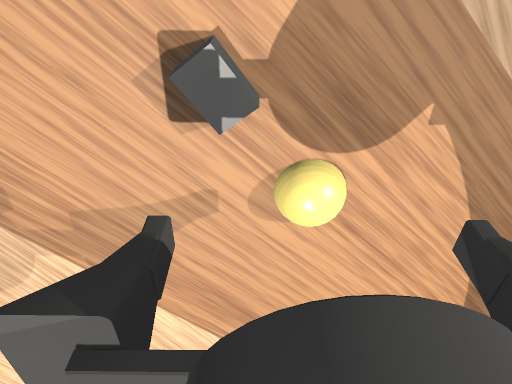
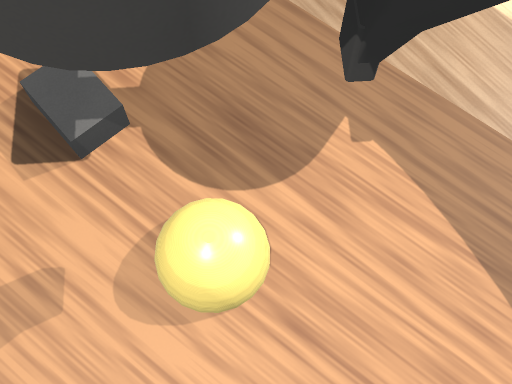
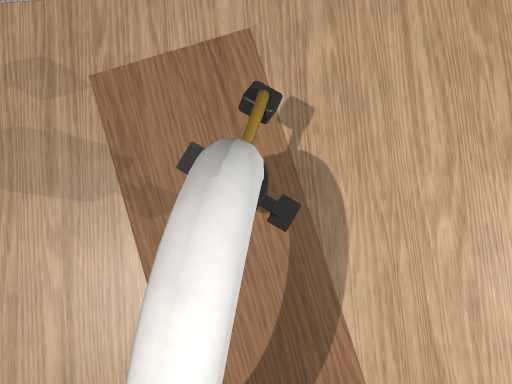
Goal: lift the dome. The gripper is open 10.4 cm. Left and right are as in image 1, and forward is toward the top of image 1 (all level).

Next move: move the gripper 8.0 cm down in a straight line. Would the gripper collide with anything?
Yes
